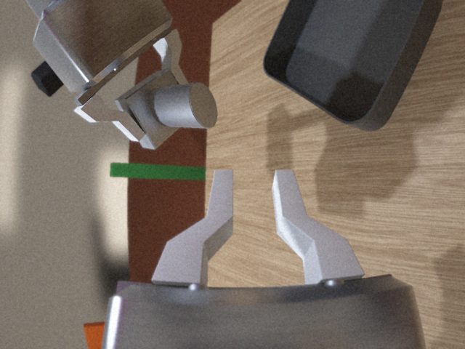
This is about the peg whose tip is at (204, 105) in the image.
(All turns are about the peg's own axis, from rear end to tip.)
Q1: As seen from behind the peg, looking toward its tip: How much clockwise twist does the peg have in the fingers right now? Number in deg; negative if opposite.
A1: -8

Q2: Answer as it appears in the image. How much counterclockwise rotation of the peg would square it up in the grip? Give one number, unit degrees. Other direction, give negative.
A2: 8
